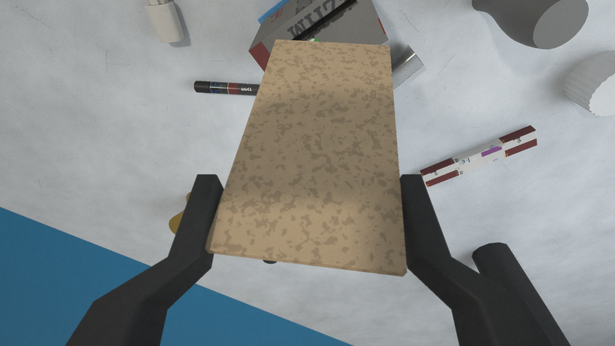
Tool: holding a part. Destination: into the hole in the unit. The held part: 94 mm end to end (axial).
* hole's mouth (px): [311, 31]
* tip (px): [331, 45]
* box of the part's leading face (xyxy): [275, 39, 389, 52]
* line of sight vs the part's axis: 31°
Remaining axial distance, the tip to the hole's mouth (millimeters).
Can't tell exactly when looking along the axis: probably 20 to 36 mm. A side view would settle it.
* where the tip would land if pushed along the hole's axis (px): [328, 30]
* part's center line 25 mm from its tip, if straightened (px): [336, 66]
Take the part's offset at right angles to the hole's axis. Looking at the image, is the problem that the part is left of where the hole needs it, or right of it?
It's right of it.
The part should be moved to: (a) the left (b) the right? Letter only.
a
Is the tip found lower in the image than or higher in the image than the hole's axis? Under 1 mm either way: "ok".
ok
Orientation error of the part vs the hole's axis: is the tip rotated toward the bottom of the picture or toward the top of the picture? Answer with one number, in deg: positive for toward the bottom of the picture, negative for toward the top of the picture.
-14
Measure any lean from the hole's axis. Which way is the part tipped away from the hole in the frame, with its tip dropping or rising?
rising
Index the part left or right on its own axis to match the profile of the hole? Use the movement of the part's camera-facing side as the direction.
left
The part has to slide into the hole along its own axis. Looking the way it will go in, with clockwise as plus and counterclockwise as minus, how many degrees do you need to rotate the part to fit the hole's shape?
-33°
